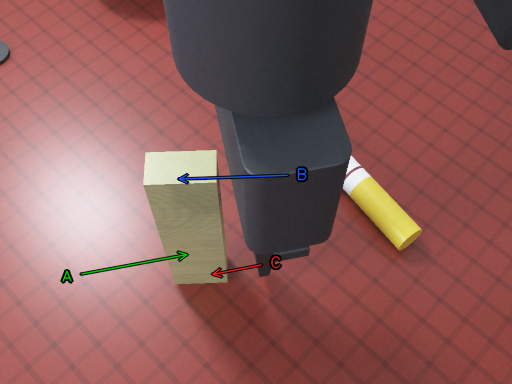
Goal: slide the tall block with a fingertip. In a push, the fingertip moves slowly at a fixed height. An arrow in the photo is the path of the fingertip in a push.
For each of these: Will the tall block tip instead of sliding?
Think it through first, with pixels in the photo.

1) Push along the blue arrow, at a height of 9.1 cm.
Center of mass: (192, 227)
Path: (287, 175) to (179, 179)
The push is 9.1 cm up, and the edge of the base is 1.4 cm past the center of mass.
Tipping takes table friction over about 0.2, and most tables have more.
Answer: Yes
